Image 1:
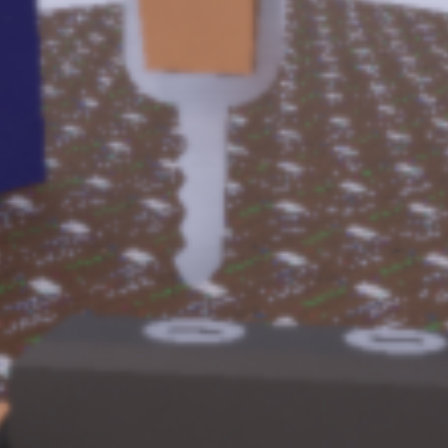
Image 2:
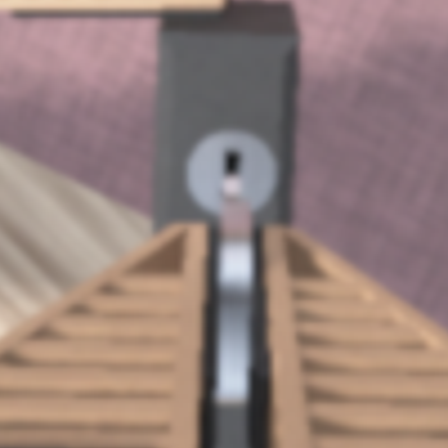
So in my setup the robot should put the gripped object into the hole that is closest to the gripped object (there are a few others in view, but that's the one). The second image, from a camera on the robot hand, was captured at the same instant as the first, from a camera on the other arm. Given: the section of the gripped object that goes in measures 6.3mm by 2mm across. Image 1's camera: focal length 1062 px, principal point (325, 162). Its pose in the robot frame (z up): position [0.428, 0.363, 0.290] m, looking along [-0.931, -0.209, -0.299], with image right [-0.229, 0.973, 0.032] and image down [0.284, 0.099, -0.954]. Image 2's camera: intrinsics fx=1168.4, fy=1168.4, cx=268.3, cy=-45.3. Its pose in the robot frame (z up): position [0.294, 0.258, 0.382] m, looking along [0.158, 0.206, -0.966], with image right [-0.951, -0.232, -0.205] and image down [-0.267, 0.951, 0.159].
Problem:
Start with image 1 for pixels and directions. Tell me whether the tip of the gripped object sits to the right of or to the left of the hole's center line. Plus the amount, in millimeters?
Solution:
0 mm
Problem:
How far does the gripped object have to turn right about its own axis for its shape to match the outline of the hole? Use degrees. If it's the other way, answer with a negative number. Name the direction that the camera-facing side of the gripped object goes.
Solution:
0
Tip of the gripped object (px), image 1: (196, 284)
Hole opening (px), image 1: (194, 330)
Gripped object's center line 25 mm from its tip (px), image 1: (203, 78)
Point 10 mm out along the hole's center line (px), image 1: (197, 249)
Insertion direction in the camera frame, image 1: [-0.04, 1.00, 0.06]
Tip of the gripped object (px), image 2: (232, 189)
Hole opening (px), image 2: (231, 173)
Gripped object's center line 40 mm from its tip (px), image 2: (233, 337)
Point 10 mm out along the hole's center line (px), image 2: (232, 201)
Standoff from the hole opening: 6 mm
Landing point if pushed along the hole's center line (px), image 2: (231, 173)
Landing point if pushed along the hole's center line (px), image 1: (194, 330)
